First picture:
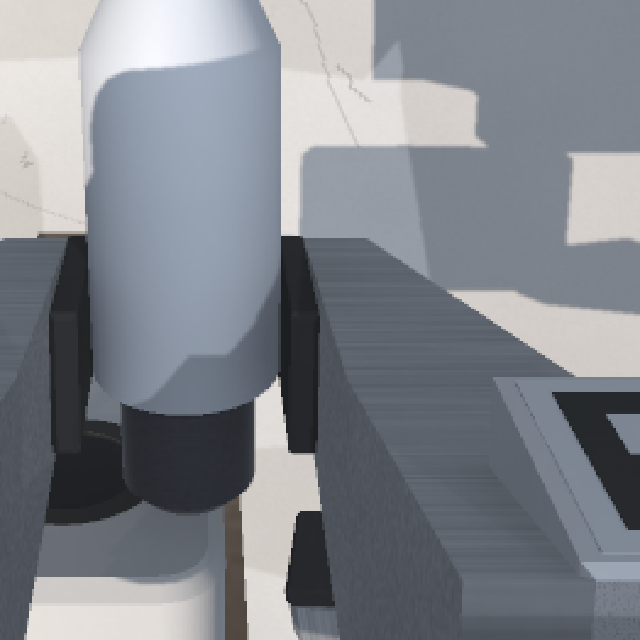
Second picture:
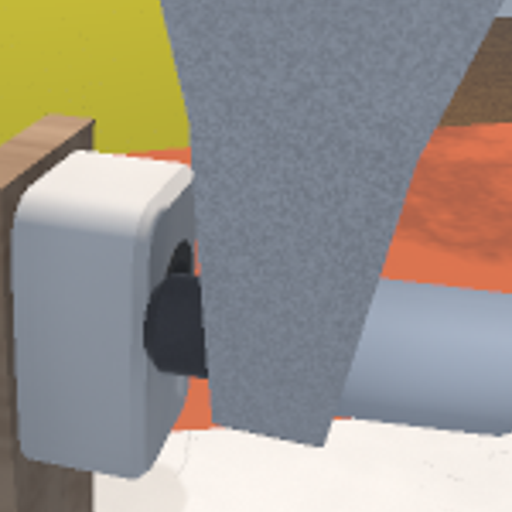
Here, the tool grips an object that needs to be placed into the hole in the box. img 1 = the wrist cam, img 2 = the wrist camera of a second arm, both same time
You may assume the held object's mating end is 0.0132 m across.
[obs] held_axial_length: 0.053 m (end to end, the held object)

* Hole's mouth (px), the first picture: (70, 468)
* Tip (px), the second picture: (153, 320)
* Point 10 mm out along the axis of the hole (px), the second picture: (243, 316)
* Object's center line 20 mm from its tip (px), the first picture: (185, 308)
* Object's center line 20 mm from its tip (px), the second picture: (304, 340)
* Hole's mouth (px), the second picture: (175, 305)
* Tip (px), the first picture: (189, 486)
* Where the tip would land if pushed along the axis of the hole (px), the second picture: (151, 320)
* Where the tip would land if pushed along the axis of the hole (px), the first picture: (189, 488)
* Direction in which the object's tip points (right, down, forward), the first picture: [0.02, 0.95, 0.30]
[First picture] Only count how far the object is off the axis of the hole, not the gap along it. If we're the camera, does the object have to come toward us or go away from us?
away from us
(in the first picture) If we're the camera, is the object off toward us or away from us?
toward us
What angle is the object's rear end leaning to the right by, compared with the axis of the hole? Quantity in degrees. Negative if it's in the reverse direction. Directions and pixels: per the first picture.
-1
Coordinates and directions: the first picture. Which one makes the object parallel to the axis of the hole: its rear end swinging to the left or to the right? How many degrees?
Right, 1°
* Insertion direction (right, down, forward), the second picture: [-0.98, -0.15, 0.11]
